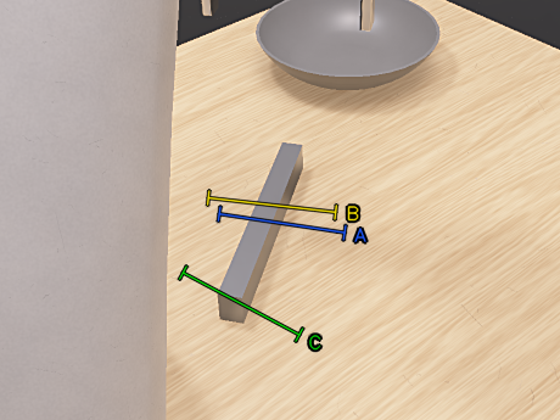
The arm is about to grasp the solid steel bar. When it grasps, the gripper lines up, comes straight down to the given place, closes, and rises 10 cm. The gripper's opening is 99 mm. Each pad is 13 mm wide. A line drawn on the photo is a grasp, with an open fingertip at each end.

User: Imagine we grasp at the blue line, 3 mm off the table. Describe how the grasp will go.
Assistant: It's held firmly, and lifts cleanly.
